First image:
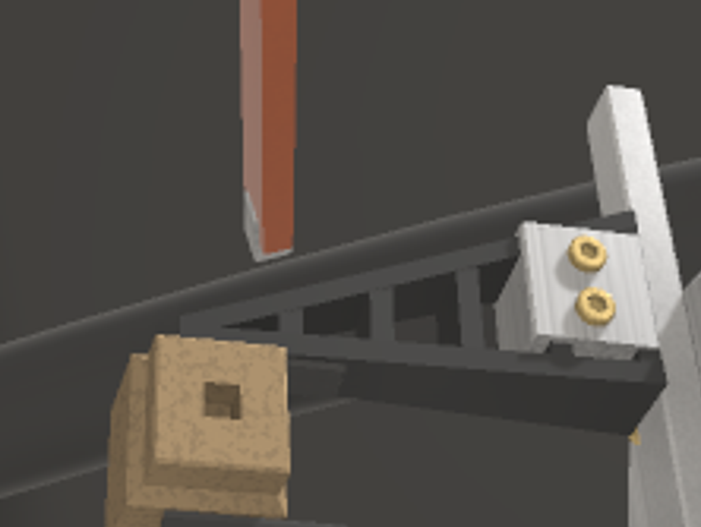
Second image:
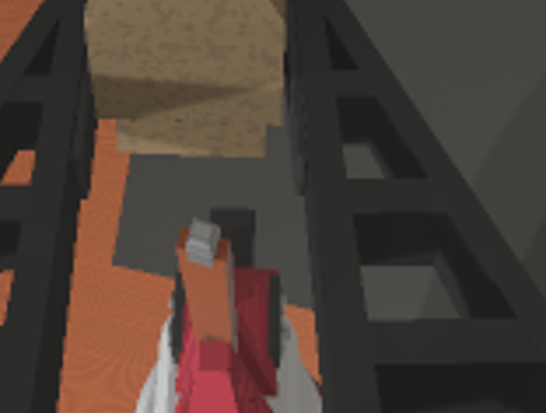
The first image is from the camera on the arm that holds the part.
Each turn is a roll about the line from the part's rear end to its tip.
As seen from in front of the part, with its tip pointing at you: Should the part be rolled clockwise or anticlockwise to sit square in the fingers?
Anticlockwise

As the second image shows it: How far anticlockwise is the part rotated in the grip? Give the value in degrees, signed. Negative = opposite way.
-14

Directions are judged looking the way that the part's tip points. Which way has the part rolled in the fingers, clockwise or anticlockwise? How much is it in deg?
Anticlockwise, 14°
